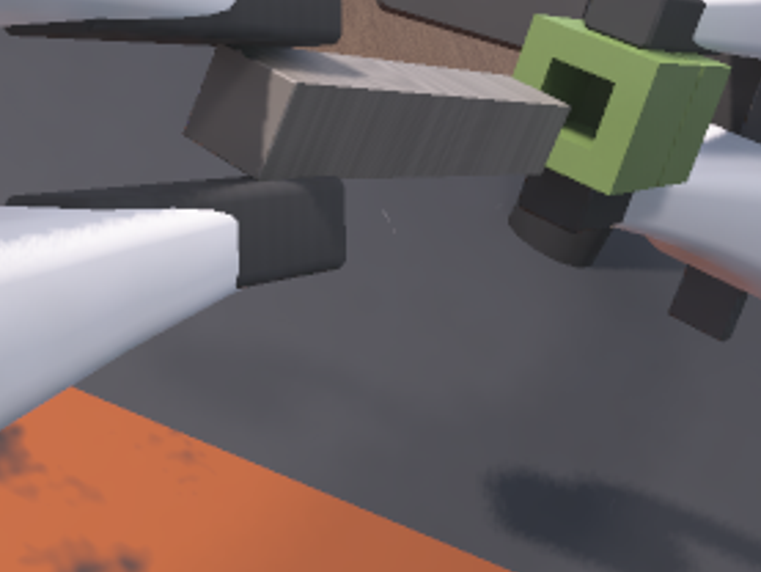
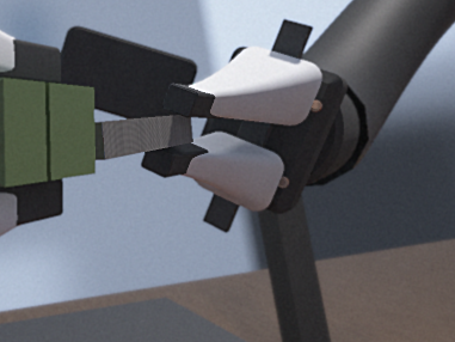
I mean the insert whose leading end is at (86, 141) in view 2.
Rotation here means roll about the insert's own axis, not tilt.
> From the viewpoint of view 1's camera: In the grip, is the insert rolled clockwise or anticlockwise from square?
Clockwise
